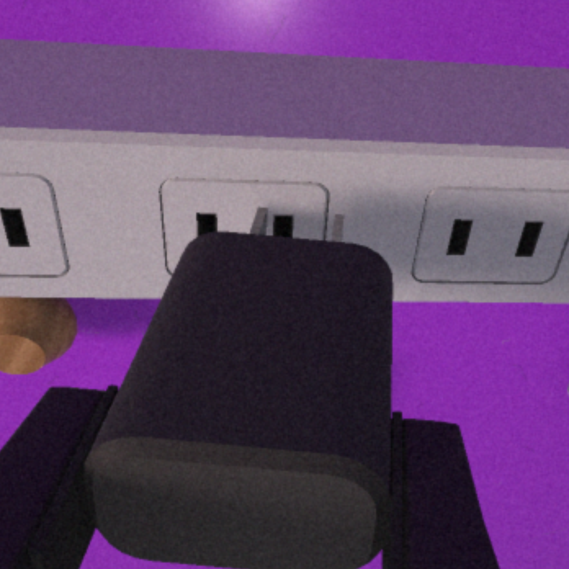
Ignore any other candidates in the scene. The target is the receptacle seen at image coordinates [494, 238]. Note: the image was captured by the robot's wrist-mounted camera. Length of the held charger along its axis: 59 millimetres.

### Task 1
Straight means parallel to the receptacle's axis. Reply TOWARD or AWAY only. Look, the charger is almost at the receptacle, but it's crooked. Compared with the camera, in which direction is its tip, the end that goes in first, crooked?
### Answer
AWAY

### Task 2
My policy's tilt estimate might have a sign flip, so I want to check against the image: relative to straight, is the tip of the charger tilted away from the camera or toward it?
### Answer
The tip is tilted away from the camera.

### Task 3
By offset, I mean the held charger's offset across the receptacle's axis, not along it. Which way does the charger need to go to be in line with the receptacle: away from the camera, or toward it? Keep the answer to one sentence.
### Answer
It needs to go away from the camera.

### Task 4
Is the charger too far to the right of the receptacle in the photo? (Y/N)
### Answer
N

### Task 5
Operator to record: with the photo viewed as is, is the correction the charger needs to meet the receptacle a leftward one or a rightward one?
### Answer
Rightward

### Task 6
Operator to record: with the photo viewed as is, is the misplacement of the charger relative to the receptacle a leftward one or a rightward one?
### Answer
Leftward

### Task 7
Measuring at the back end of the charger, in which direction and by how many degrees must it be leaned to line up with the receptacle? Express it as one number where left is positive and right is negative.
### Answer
-6°

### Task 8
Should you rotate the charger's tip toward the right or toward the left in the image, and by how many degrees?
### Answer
Toward the left, 6°

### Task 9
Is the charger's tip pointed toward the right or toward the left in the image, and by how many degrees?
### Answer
Toward the right, 6°
